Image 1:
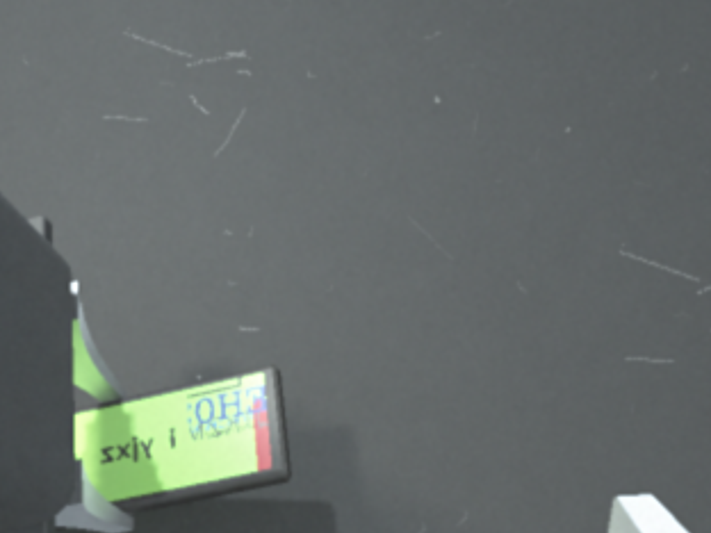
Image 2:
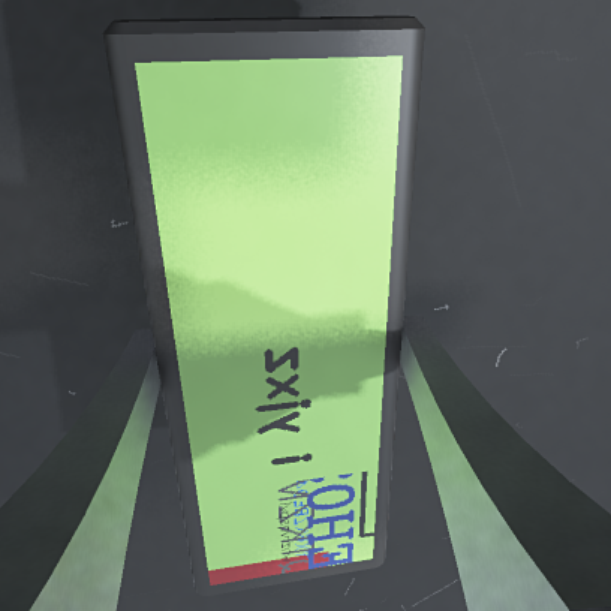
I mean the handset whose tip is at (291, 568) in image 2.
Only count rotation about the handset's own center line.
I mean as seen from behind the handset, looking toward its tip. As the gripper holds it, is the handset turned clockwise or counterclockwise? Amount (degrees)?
5° counterclockwise
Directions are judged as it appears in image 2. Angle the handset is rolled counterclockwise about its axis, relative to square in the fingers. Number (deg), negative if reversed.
5
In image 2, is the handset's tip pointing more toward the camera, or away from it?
Away
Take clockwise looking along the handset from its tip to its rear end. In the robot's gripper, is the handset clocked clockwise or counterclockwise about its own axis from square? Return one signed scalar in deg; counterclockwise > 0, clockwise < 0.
-5
